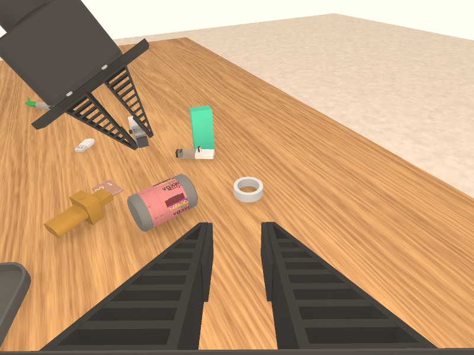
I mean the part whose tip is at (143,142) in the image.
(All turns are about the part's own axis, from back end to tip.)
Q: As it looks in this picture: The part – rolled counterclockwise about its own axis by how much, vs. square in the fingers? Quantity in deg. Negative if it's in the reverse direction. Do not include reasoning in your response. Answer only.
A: -27

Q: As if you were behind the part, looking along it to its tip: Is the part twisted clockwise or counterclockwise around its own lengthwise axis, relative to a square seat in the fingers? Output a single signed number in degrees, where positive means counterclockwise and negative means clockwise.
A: 27

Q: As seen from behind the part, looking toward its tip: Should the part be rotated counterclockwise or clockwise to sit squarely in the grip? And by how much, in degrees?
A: clockwise, 27°

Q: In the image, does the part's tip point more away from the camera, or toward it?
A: toward

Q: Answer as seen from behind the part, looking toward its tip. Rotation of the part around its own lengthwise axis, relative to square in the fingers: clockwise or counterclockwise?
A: counterclockwise
